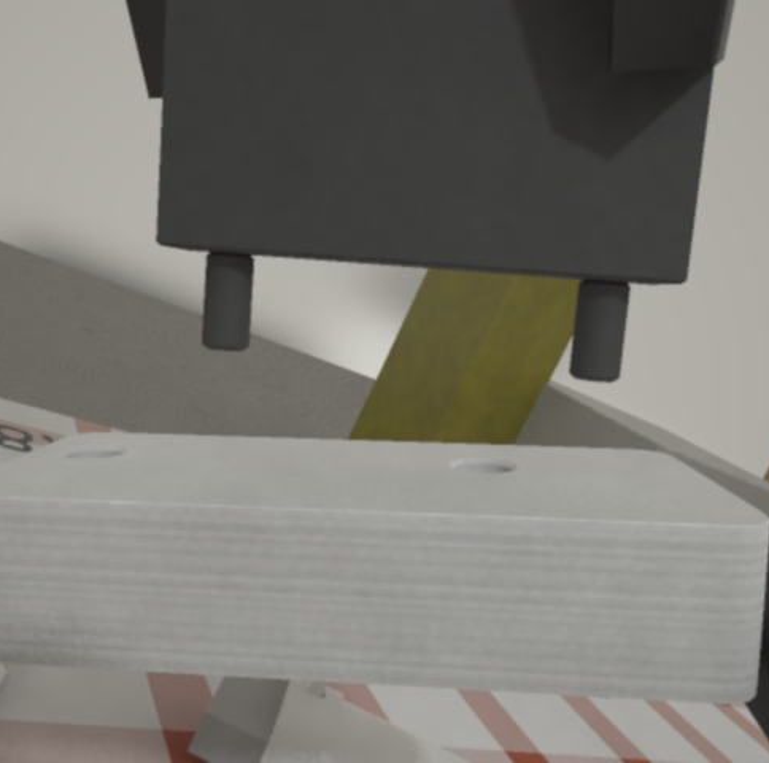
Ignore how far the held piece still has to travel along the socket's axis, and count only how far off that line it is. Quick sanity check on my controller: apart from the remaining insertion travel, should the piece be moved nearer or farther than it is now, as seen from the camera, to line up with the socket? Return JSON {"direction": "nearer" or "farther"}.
{"direction": "nearer"}
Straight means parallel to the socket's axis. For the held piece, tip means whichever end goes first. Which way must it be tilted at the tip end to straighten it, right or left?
right
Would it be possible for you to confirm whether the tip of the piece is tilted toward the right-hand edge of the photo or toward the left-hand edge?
It is tilted toward the left-hand edge.
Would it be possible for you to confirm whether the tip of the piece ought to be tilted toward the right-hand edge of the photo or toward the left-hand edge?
It ought to be tilted toward the right-hand edge.
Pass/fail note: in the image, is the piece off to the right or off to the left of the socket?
Off to the right
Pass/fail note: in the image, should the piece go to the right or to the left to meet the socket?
To the left
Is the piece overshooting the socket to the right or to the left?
right
